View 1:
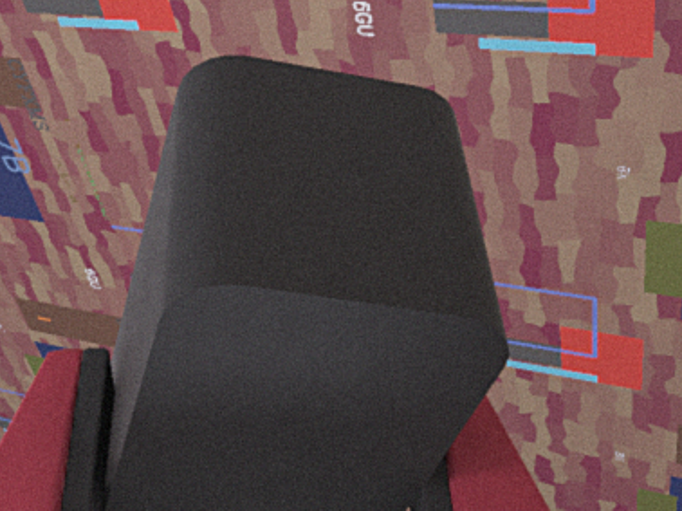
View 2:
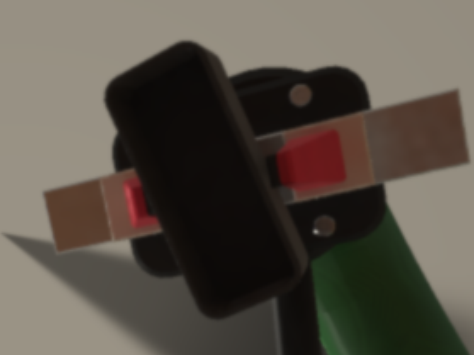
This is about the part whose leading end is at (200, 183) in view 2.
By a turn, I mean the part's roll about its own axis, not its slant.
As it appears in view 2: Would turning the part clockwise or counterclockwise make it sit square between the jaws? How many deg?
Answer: 13° clockwise

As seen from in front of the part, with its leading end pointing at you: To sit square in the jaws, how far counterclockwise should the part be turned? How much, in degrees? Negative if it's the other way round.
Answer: -13

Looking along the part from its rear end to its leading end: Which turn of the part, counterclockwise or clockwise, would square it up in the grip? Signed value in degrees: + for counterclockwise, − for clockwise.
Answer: 13
